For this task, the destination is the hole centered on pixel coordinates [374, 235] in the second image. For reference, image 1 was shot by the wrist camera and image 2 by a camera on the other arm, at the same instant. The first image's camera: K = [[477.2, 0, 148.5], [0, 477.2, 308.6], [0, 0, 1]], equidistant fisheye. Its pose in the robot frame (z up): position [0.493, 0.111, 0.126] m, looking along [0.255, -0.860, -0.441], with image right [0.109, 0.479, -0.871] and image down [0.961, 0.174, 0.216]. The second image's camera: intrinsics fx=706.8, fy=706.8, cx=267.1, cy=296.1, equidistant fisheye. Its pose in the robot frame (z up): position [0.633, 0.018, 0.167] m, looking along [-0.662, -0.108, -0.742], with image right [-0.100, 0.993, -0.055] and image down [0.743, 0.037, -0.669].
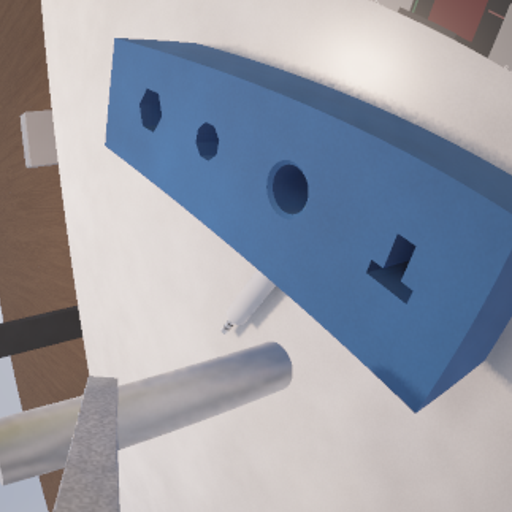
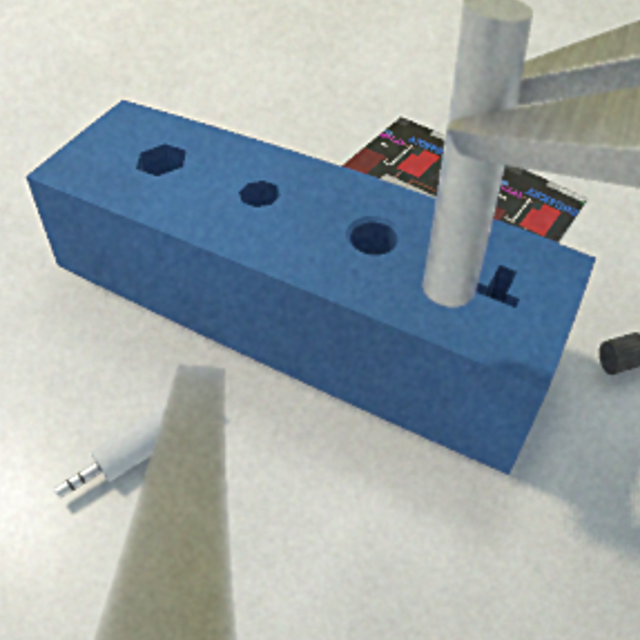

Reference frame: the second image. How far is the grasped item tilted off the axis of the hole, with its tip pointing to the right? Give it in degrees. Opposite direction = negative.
-1
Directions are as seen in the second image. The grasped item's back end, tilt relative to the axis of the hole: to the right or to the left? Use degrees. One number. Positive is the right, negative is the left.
+1
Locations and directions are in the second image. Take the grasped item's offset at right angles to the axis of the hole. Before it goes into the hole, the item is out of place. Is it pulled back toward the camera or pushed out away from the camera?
Pulled back
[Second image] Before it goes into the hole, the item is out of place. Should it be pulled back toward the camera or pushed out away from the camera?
Pushed out
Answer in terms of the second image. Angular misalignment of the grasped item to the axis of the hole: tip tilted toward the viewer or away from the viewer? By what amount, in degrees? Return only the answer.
2 degrees toward
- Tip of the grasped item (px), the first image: (274, 365)
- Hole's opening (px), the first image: (286, 189)
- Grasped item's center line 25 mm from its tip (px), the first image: (179, 398)
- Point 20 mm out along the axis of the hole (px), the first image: (224, 195)
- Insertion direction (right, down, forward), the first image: [0.87, -0.22, 0.44]
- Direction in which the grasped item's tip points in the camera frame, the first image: [0.87, -0.18, 0.47]
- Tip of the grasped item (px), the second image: (449, 287)
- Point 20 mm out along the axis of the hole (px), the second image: (378, 175)
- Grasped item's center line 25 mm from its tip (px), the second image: (468, 190)
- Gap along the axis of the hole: 20 mm
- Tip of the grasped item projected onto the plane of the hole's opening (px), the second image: (436, 348)
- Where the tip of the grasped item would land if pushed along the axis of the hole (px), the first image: (334, 341)
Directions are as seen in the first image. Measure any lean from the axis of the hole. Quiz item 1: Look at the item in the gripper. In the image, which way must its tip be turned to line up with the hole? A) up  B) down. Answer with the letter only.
A
